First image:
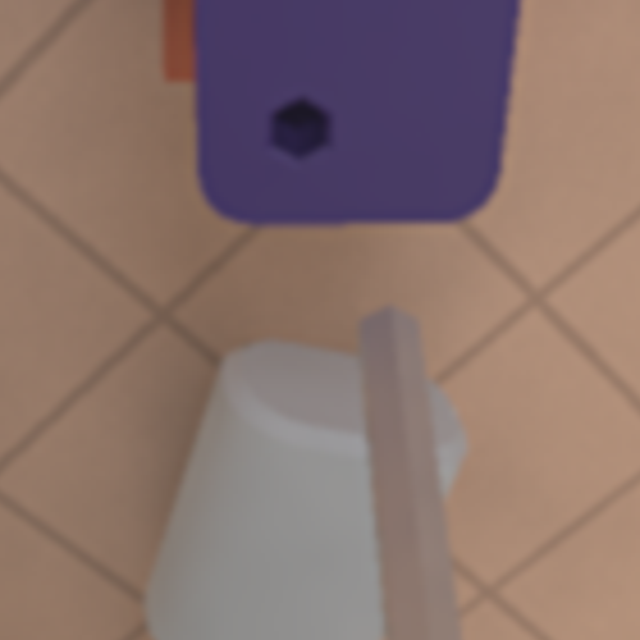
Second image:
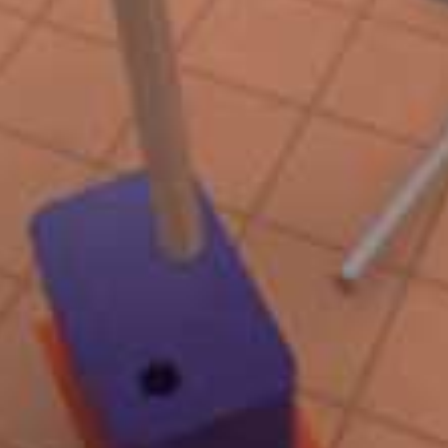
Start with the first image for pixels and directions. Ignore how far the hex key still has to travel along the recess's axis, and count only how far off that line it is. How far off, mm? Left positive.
-5 mm
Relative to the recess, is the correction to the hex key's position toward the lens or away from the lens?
Toward the lens
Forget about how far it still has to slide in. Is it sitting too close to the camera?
No
